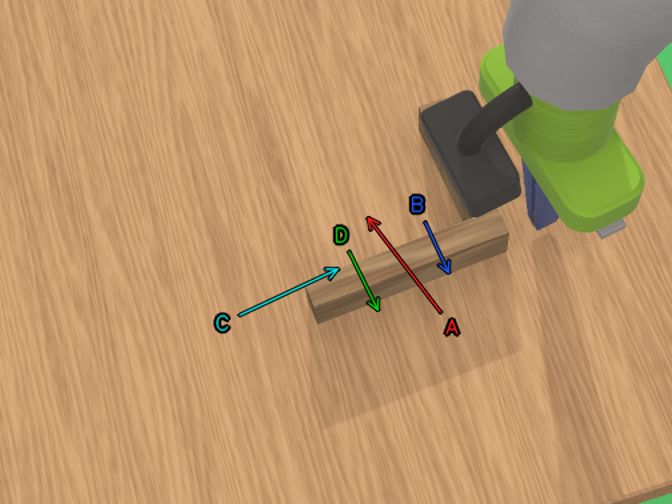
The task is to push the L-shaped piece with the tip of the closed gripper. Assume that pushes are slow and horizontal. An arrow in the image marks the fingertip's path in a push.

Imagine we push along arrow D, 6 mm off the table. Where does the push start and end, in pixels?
From (349, 251) to (377, 309)

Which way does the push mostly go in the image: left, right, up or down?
down

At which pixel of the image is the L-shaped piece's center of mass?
(427, 225)

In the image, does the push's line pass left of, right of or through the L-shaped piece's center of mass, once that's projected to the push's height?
Left of it

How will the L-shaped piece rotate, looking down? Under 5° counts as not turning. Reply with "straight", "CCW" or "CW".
CCW
